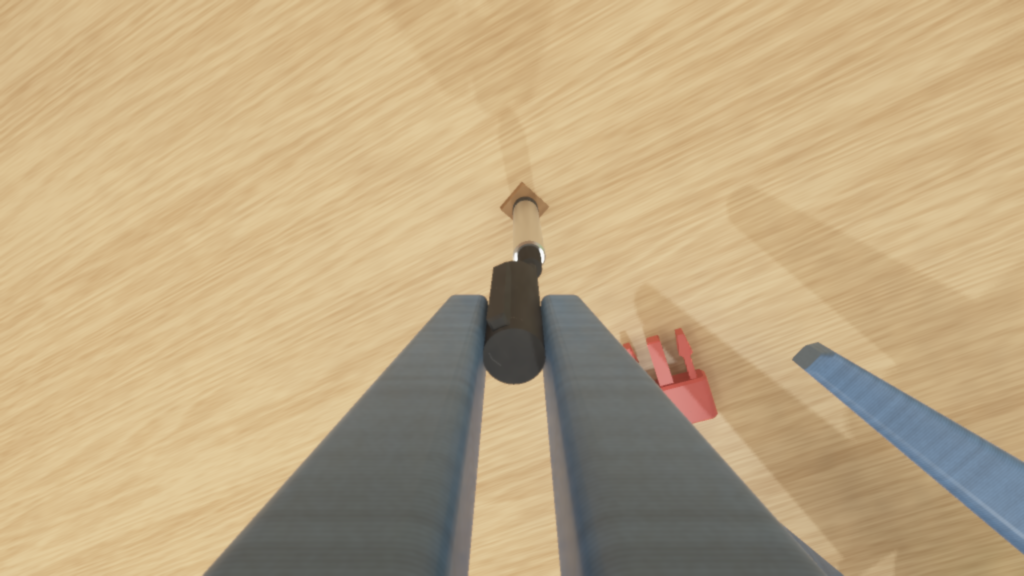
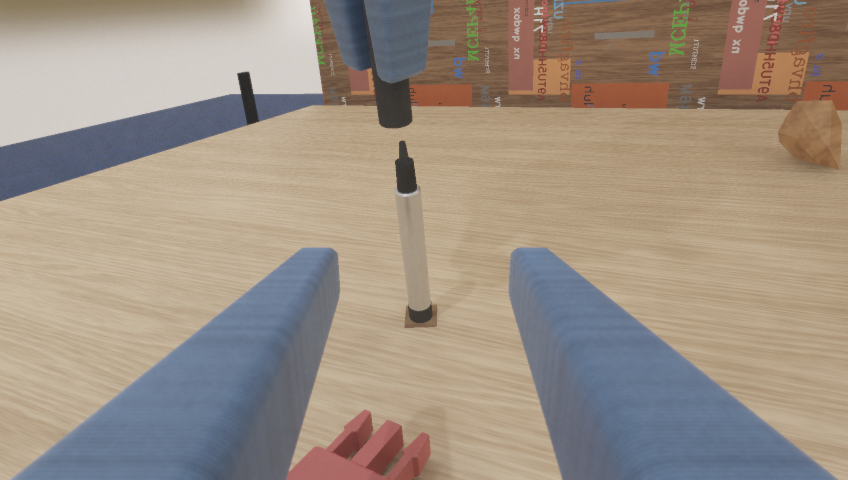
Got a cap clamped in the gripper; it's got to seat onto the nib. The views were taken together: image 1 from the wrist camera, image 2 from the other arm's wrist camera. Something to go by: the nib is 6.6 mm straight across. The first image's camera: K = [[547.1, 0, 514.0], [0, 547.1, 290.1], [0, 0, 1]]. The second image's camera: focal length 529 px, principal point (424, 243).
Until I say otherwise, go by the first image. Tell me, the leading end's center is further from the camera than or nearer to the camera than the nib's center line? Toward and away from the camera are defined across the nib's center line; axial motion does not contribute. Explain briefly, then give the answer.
The first image: leading end at (515, 281), nib at (531, 278)
The second image: leading end at (395, 122), nib at (402, 142)
Let g be the gap along the axis, d the offset away from the first image's camera, and s the offset to the right in the first image
s ≈ -3.8 mm
In the first image it looks 0.4 mm out along the axis: 0.34 g + 0.94 d + 0.04 s = 0.4
In the second image it looks 6.3 mm out along the axis: 0.91 g - 0.26 d - 0.34 s = 6.3
Solving: g = 5.1 mm, d = -1.3 mm
Answer: nearer
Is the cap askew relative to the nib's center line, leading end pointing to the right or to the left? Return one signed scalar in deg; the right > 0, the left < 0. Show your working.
Leading end at (515, 281)
30 mm back along its center line: (514, 340)
If it were straight, that would be at (515, 340)
The difference has a component of 0.9 px to the left
At about 5.66 px/mm, that's 0.9 / 5.66 = 0.2 mm
Its back end leans asin(0.2 / 30) = 0° that way
Answer: 0
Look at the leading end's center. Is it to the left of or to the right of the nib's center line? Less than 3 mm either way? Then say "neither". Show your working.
Leading end at (515, 281), nib at (531, 278)
Gap along the axis ≈ 5.2 mm
Pushed straight on, it lands at (515, 274)
Its miss has a component of 15.9 px to the left
Scale that way ≈ 4.22 px/mm
Offset = 15.9 / 4.22 = 3.8 mm
Answer: left
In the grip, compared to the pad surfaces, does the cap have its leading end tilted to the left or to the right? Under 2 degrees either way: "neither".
neither
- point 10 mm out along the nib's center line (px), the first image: (532, 294)
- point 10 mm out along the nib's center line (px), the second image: (398, 111)
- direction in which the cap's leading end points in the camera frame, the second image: [0.08, 0.81, 0.59]
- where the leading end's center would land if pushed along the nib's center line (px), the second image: (397, 137)
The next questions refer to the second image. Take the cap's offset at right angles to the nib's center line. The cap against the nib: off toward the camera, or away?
away
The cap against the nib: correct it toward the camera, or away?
toward the camera
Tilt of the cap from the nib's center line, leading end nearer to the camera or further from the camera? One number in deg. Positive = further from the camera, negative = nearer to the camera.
0
